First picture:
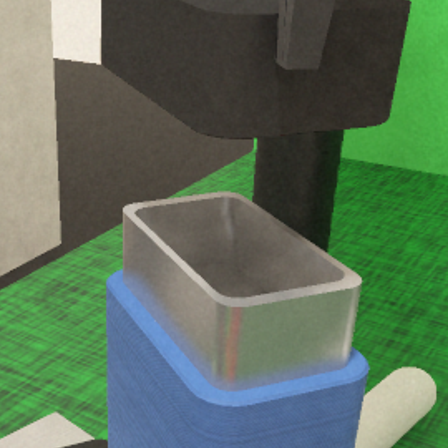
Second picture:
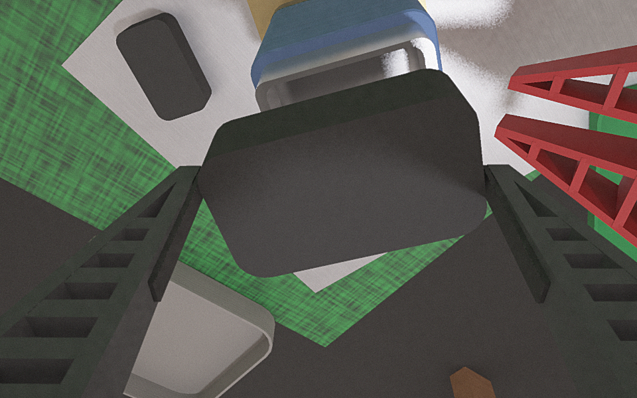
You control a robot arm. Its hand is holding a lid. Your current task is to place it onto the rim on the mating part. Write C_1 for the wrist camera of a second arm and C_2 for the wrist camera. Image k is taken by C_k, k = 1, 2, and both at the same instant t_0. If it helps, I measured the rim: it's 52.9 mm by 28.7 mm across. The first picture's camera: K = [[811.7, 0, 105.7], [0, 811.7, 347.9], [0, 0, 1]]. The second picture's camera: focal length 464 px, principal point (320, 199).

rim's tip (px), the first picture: (230, 240)
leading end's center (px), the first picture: (229, 87)
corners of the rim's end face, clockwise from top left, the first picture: (116, 205), (234, 189), (372, 284), (225, 310)
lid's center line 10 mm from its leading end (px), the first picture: (234, 29)
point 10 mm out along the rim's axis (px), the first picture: (234, 192)
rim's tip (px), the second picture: (351, 106)
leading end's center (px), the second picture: (341, 159)
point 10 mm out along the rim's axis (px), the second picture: (352, 121)
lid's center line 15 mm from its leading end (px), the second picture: (344, 191)
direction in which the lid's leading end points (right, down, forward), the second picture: [-0.01, -0.55, 0.84]
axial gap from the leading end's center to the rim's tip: 28.9 mm
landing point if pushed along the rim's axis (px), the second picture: (339, 111)
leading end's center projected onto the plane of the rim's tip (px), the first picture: (219, 234)
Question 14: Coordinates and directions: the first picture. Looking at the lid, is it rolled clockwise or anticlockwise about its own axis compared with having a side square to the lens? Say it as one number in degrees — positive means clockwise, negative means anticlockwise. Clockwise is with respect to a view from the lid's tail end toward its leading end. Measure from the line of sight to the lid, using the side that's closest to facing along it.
-27
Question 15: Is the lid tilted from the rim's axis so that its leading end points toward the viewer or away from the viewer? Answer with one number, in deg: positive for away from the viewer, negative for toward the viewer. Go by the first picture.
1
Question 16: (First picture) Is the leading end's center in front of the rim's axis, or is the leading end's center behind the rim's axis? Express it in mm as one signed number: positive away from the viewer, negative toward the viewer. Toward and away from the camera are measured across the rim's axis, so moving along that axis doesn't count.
3.1
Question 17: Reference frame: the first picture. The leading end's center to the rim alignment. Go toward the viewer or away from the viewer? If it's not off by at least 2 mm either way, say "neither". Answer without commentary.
toward
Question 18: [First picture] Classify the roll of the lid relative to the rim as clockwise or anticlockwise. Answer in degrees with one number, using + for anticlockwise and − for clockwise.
-1
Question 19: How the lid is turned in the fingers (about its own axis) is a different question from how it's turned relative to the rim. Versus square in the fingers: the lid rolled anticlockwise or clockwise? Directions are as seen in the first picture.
anticlockwise
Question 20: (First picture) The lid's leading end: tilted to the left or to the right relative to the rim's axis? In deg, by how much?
left, 1 deg
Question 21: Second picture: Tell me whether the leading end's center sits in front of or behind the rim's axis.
behind
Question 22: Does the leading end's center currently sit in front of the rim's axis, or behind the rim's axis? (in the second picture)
behind
